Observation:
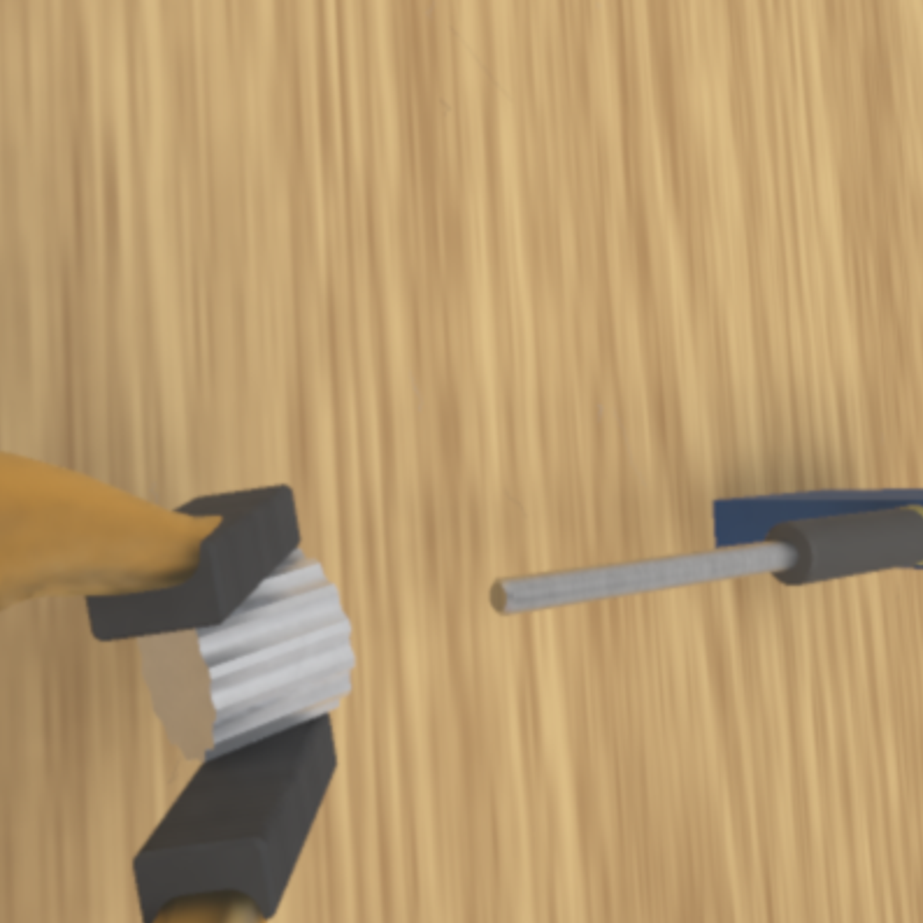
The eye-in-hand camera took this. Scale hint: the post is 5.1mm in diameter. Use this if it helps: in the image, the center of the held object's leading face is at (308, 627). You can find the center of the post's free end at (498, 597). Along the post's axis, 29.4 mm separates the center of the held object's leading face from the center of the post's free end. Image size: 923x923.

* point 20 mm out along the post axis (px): (371, 616)
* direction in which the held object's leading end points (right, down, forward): [0.76, -0.15, 0.63]
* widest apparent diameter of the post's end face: 29 px
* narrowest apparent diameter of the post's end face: 18 px
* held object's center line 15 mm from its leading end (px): (187, 669)
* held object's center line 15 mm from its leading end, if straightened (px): (185, 646)
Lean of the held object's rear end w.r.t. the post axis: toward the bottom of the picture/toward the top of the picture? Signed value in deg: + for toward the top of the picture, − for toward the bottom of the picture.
-9
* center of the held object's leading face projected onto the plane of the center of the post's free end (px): (503, 598)
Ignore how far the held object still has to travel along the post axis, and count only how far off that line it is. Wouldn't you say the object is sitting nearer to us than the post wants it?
Yes
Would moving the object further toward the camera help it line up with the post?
No
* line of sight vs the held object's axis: 63 deg
